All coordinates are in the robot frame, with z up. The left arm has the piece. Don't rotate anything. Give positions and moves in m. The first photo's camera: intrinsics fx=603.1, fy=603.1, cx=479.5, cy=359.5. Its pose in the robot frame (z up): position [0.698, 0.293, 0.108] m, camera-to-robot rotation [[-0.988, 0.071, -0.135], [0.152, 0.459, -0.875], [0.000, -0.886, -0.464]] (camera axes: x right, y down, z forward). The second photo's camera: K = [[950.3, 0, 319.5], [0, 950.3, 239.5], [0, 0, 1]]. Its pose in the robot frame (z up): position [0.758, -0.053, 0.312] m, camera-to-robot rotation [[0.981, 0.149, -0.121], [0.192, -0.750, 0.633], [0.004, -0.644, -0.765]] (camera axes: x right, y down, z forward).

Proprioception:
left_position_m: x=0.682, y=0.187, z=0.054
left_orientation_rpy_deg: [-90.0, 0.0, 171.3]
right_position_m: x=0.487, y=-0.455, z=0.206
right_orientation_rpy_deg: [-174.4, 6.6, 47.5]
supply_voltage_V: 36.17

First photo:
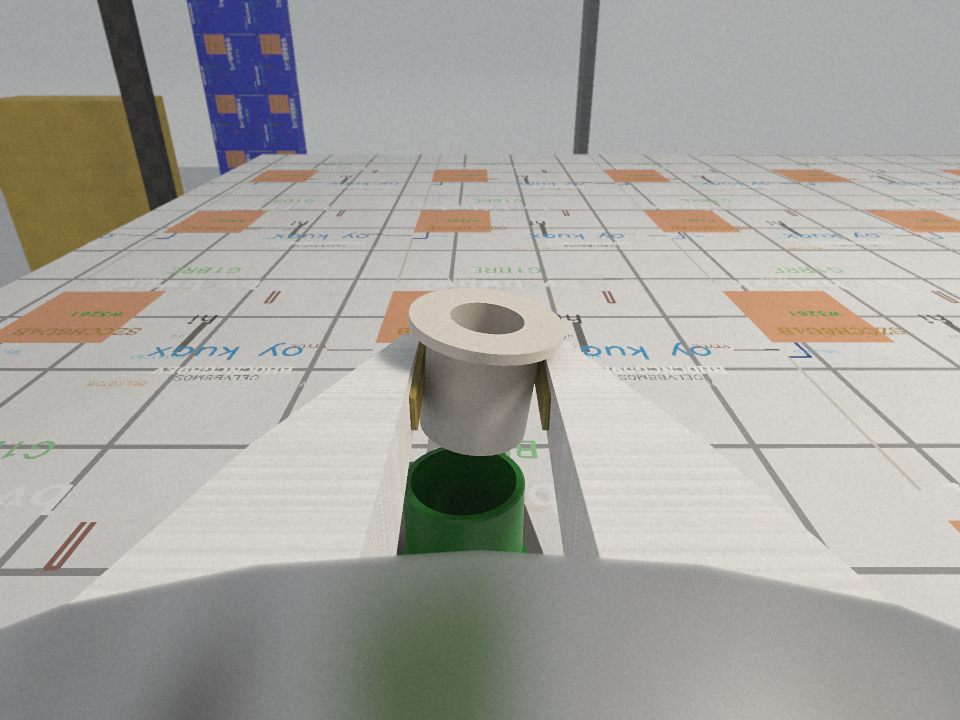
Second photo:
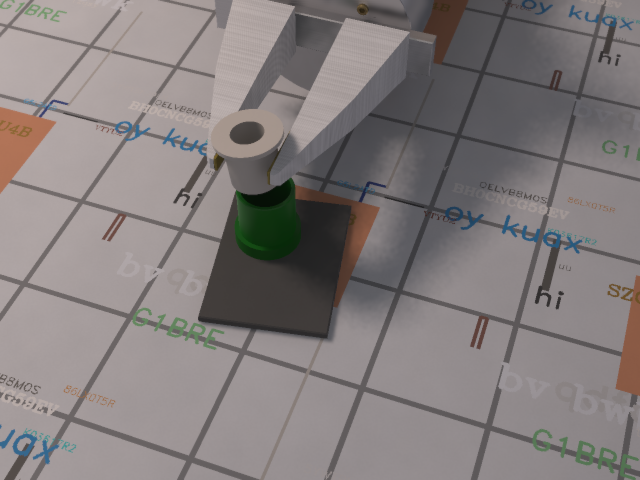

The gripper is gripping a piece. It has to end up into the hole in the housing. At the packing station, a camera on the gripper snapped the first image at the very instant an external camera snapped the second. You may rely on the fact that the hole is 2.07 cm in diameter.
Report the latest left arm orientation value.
[-90.0, 0.0, 171.3]
